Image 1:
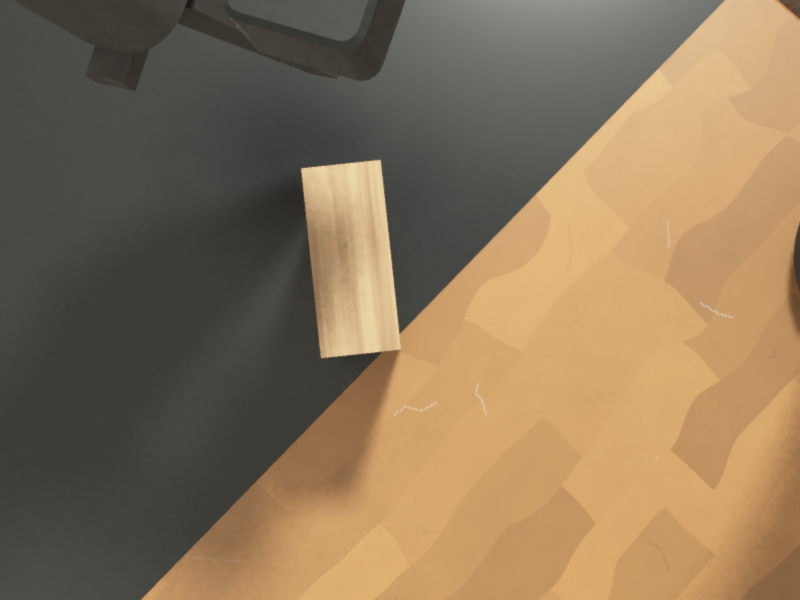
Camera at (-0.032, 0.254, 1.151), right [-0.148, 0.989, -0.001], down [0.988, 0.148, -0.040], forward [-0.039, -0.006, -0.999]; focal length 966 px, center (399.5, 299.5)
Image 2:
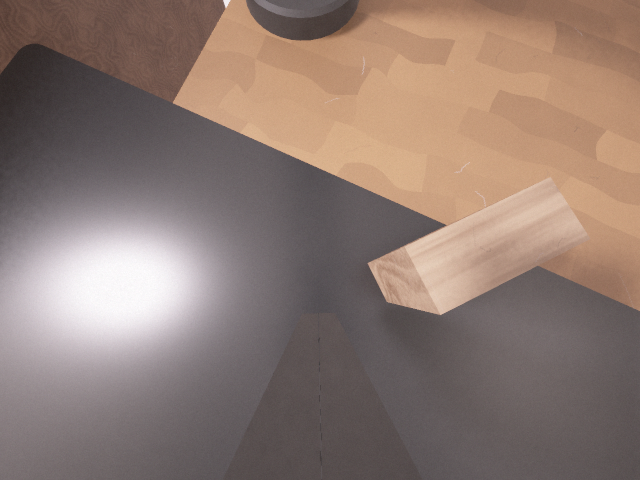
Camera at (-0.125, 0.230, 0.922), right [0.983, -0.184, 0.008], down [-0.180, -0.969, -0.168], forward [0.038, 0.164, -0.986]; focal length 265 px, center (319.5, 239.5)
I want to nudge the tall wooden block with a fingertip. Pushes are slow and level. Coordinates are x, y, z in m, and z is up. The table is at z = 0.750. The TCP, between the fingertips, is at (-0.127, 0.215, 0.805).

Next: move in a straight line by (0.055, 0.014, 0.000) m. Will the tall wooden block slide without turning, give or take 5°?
Yes.

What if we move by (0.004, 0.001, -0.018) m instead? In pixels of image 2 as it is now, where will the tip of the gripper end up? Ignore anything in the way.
(326, 315)

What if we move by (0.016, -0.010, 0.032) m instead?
(376, 362)

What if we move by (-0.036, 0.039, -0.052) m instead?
(251, 259)

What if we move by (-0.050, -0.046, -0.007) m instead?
(220, 456)
